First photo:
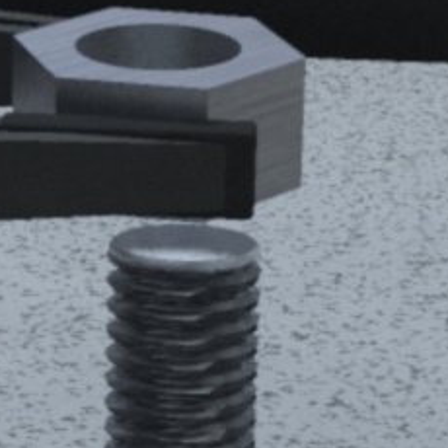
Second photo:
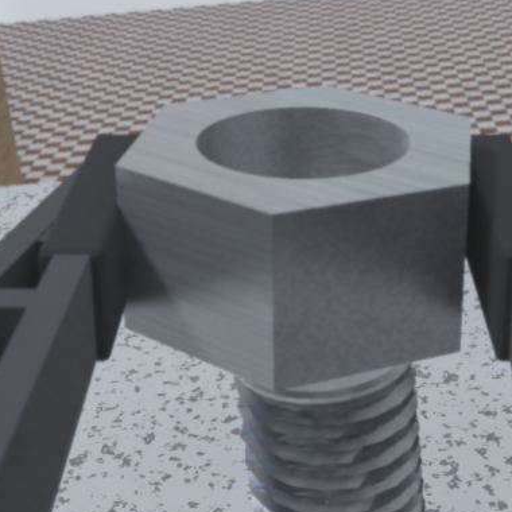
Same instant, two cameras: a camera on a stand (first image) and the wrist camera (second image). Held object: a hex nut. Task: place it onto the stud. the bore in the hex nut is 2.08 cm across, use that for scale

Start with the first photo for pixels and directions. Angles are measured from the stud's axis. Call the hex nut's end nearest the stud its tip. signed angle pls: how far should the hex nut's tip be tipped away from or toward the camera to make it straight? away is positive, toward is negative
-5°
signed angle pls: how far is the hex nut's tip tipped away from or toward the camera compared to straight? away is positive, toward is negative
+5°
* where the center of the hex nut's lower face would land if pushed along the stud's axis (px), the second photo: (310, 366)
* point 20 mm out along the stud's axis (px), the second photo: (305, 172)
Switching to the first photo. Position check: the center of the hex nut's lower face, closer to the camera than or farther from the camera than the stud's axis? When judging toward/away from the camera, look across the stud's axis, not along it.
farther
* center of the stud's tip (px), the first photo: (185, 241)
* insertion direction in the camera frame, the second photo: [0.09, 0.93, 0.35]
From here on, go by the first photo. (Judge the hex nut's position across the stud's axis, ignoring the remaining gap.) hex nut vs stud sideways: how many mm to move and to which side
3.9 mm, right
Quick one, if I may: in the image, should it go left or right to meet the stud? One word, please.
right
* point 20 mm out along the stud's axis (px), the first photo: (189, 86)
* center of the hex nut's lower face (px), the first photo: (155, 176)
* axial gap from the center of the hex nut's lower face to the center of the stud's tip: 8.0 mm
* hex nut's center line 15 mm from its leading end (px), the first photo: (157, 61)
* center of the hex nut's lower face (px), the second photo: (303, 297)
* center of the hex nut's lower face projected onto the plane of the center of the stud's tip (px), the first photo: (153, 238)
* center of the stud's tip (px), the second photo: (322, 346)
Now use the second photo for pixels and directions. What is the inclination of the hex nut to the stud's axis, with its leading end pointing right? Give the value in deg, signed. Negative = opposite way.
-5
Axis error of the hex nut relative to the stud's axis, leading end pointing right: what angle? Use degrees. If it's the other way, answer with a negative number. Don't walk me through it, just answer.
-5
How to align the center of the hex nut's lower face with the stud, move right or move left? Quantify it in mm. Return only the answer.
right, 1.5 mm
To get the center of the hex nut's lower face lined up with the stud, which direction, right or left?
right
